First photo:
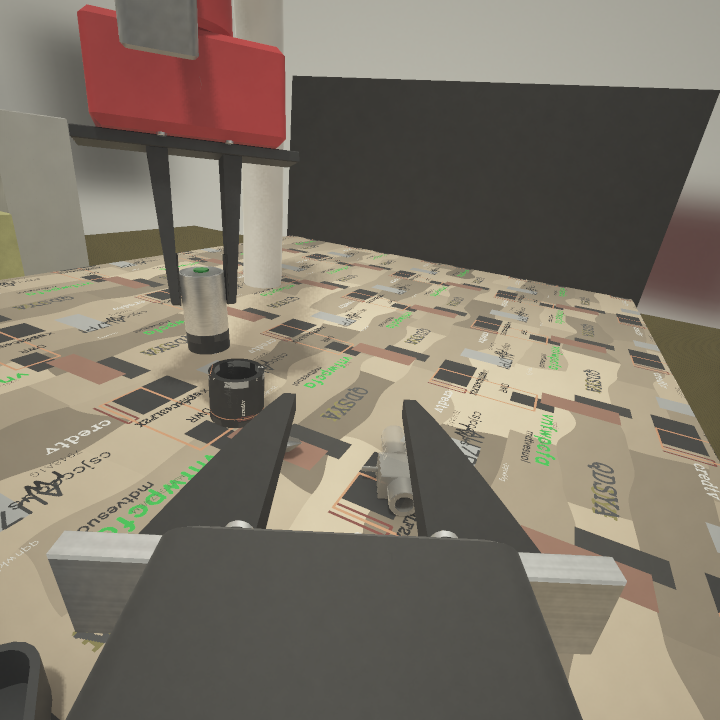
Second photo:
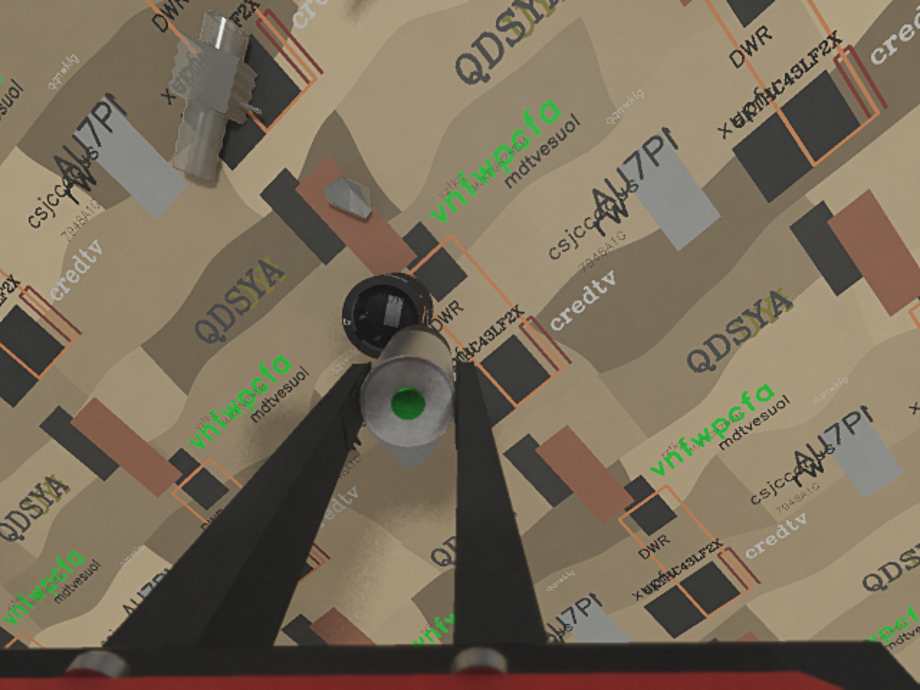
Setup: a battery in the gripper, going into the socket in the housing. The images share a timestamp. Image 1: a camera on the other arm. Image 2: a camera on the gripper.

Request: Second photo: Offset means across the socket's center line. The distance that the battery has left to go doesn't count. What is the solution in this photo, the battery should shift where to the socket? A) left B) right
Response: A

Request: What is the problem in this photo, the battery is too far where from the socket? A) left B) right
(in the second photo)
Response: B

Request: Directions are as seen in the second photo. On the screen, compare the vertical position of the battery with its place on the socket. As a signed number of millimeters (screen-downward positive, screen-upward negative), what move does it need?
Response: -13.5 mm

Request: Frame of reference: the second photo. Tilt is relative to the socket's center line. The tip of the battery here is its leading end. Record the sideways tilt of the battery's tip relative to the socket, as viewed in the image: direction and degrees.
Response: Left, 3°

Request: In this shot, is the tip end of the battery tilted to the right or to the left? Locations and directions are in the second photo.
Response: It's tilted to the left.

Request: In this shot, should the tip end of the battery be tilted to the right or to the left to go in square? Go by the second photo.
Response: It should be tilted to the right.
